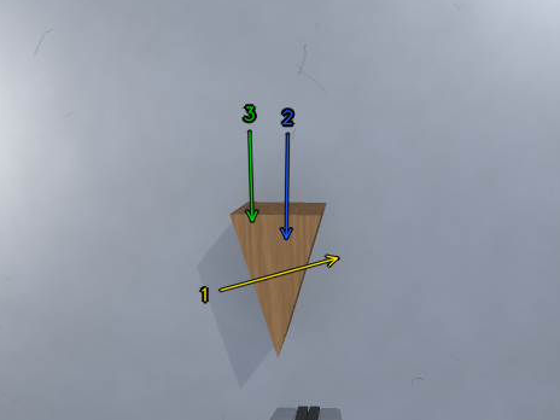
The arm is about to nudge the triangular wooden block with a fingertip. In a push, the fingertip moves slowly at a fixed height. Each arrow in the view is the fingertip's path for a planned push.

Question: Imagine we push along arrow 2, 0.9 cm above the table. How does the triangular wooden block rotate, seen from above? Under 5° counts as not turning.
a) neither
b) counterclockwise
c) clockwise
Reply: a
